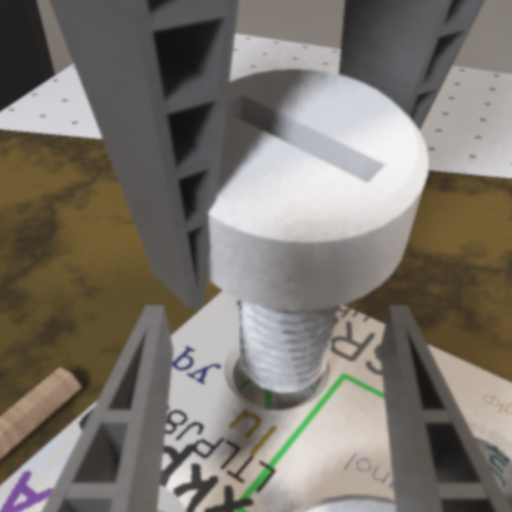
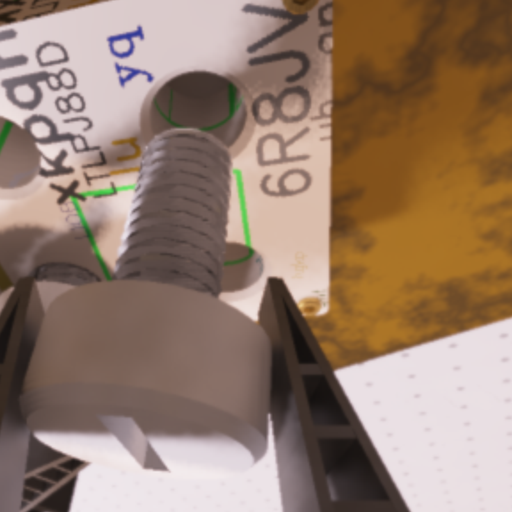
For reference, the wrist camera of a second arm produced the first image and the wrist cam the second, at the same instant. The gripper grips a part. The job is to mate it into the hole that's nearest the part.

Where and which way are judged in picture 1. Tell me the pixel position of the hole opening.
(277, 367)
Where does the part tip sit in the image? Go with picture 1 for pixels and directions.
(283, 355)
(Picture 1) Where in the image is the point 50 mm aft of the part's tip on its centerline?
(296, 189)
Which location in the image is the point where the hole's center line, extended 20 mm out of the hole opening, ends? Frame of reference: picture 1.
(277, 307)
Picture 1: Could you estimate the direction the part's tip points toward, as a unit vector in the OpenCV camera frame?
[-0.03, 0.59, 0.81]
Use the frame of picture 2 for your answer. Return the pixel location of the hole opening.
(197, 122)
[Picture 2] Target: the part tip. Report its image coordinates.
(187, 162)
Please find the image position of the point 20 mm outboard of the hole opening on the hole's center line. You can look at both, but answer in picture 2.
(196, 178)
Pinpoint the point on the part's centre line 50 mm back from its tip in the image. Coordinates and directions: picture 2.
(149, 381)
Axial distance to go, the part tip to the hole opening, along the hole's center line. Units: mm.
9.0 mm
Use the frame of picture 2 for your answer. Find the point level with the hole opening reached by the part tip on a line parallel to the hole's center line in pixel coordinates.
(188, 138)
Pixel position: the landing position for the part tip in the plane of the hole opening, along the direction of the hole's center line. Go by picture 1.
(283, 381)
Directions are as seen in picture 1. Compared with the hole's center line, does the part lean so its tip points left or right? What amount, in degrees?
Left, 2°
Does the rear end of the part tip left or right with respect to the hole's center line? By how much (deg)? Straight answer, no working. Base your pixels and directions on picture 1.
Right, 2°
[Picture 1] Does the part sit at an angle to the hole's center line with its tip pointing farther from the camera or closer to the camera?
Farther
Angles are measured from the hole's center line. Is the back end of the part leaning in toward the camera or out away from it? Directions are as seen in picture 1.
toward
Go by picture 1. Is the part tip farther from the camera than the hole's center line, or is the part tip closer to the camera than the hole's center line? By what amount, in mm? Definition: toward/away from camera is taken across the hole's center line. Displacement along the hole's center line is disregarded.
Closer, 4.2 mm
